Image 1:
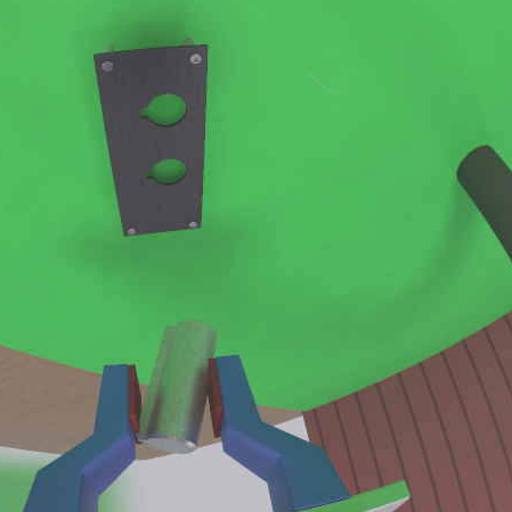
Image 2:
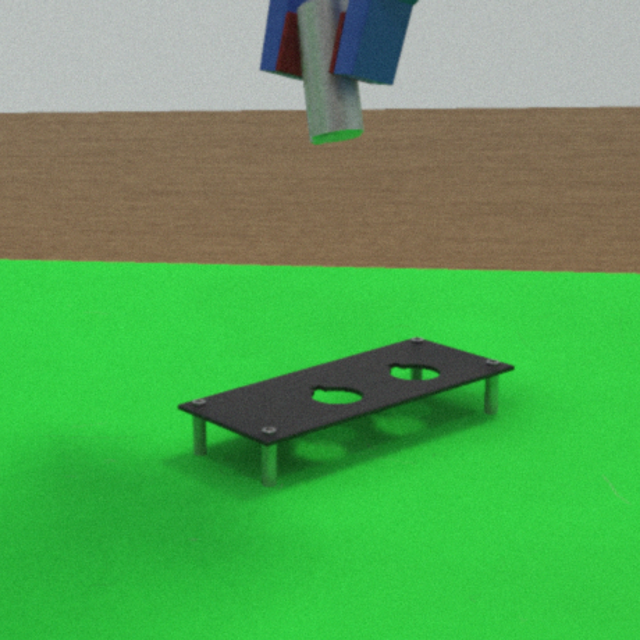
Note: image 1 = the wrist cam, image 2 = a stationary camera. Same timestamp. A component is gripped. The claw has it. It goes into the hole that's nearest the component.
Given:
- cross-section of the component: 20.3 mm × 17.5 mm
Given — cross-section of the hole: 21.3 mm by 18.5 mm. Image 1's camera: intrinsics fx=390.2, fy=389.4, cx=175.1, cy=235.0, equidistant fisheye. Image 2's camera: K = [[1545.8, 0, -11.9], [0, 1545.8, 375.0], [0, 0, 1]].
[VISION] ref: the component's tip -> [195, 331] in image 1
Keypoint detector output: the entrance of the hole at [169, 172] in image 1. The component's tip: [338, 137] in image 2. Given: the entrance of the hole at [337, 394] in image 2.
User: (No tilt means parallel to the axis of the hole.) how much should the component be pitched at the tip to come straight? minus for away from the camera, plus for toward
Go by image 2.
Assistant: -20°
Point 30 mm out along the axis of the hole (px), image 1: [176, 213]
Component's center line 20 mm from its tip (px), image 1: [185, 377]
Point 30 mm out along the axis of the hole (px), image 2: [337, 314]
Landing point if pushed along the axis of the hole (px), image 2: [335, 394]
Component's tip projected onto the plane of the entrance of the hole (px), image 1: [167, 172]
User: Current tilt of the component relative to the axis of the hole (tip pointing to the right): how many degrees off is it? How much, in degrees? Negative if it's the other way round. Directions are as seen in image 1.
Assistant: 18
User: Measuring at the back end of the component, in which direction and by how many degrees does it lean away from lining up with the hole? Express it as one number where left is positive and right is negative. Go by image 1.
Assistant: +18°
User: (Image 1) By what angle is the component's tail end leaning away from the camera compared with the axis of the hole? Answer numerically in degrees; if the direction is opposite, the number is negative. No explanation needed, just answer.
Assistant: -11
